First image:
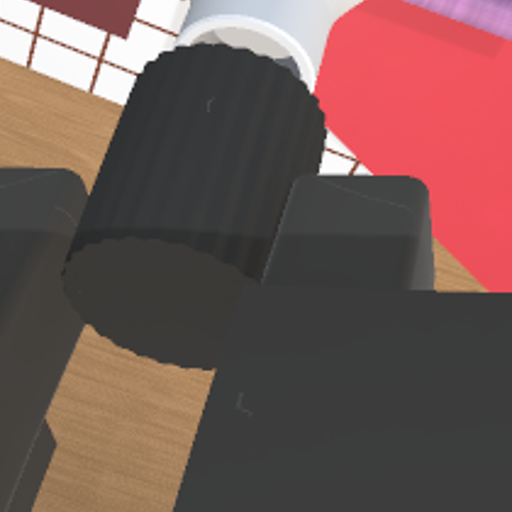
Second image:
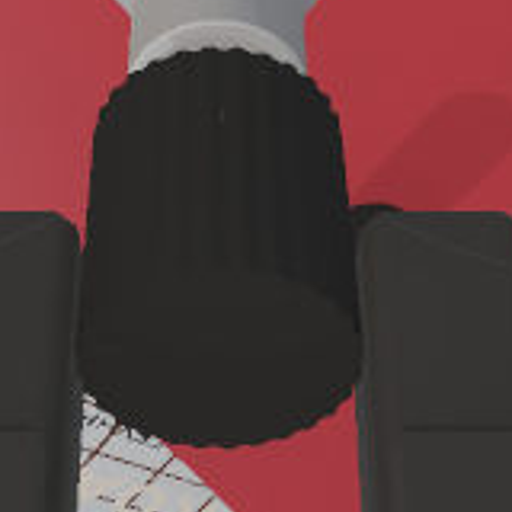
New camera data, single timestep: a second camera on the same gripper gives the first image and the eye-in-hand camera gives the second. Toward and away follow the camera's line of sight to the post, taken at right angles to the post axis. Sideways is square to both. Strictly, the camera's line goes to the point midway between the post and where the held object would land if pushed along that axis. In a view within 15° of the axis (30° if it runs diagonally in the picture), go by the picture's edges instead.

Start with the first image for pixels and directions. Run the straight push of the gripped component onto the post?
Yes. It's lined up and straight, so slide it straight on.
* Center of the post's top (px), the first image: (242, 73)
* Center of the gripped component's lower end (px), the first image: (228, 118)
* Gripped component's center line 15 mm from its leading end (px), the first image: (195, 225)
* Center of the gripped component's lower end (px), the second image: (217, 144)
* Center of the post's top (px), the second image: (217, 95)
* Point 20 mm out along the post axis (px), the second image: (218, 252)
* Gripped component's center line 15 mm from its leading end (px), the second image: (219, 267)
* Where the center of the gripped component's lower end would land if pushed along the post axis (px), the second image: (217, 94)
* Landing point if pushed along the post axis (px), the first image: (242, 74)
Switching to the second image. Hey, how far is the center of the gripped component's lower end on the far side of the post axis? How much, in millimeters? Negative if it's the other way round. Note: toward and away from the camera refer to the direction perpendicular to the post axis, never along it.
0
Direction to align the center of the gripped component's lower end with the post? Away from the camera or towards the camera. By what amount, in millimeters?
0 mm
